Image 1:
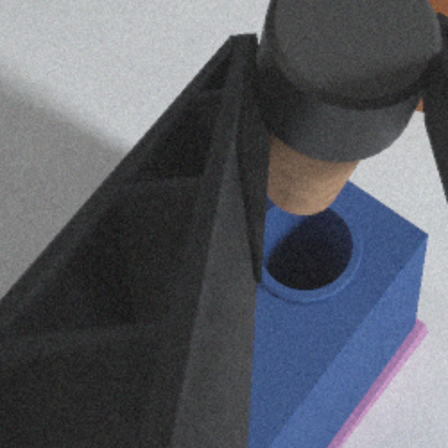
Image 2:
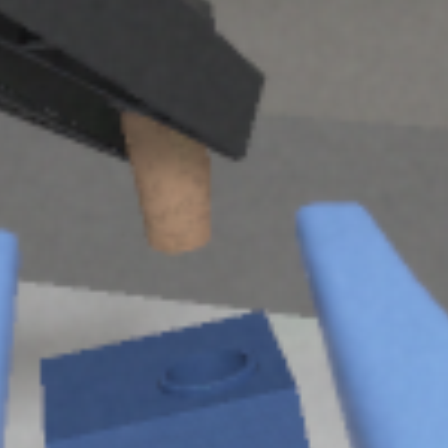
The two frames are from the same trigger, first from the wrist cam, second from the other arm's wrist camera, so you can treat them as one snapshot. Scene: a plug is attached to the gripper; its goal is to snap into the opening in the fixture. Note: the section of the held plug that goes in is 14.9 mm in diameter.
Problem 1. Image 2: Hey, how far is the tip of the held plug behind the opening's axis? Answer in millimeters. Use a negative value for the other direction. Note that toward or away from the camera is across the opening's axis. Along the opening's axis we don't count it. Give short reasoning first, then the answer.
Image 2: tip at (179, 238), opening at (206, 366)
Image 1: tip at (301, 178), opening at (306, 245)
Let g be the gap along the axis, d the offset away from image 2's camera, and s the offset to the right in image 2
s ≈ 0.0 mm
In image 2 it looks 23.7 mm out along the axis: 0.94 g + 0.34 d = 23.7
In image 1 it looks 0.1 mm across the axis (right is positive): -0.72 d + 0.69 s = 0.1
Solving: g = 25.3 mm, d = -0.1 mm
Answer: -0.1

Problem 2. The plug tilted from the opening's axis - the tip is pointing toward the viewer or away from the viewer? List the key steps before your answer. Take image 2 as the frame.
If it were straight, the plug would be seen about 74° from end-on
It's seen about 65° from end-on
Its back end leans 74 - 65 = 9° toward the viewer, so its tip points away from the viewer
Answer: away

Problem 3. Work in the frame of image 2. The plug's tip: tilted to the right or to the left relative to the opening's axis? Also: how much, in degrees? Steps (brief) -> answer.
Tip at (179, 238)
20 mm back along its center line: (167, 136)
If it were straight, that would be at (157, 132)
The difference has a component of 8.8 px to the right
At about 5.64 px/mm, that's 8.8 / 5.64 = 1.6 mm
Its back end leans asin(1.6 / 20) = 5° that way, so its tip points to the left
Answer: left, 5 deg
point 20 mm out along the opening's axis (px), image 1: (302, 193)
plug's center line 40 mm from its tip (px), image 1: (349, 43)
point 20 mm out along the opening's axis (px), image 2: (185, 265)
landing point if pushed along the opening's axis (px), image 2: (206, 366)
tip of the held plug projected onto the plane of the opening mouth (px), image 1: (306, 245)

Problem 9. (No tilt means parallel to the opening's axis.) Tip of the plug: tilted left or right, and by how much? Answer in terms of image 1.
Left by 10°
